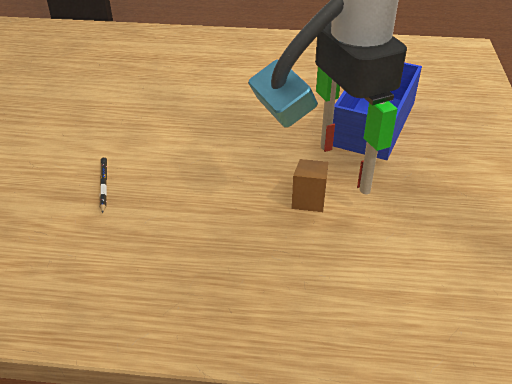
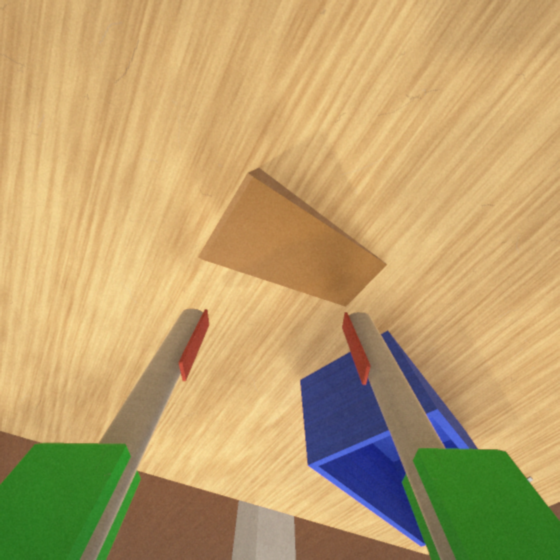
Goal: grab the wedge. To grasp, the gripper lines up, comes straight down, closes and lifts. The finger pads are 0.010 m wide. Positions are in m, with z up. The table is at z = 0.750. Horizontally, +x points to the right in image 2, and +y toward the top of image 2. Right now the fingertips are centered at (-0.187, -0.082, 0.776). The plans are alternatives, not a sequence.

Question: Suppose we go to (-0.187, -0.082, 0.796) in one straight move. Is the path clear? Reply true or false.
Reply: true

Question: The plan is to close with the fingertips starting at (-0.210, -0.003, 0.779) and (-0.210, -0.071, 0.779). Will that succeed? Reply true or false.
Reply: false

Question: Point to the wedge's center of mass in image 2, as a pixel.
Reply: (290, 240)
